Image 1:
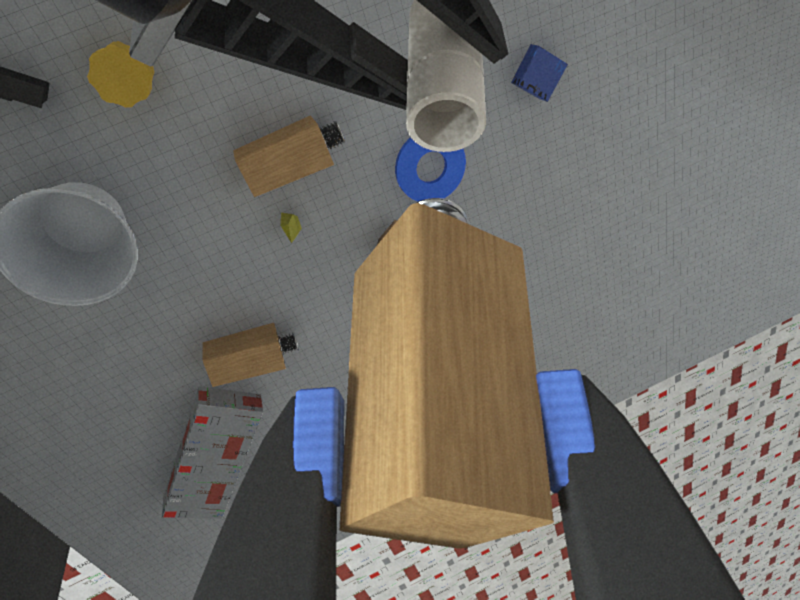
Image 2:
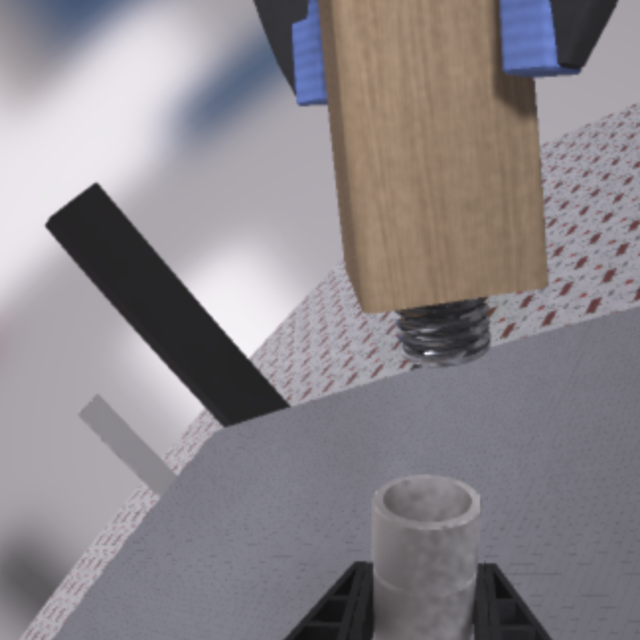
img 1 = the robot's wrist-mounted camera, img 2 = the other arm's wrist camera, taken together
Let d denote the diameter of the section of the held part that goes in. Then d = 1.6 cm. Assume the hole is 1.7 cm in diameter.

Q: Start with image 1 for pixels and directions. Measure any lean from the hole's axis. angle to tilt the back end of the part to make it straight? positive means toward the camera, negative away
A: -9°
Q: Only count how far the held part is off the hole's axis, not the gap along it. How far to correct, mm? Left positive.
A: -3.0 mm
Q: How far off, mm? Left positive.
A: 3.0 mm
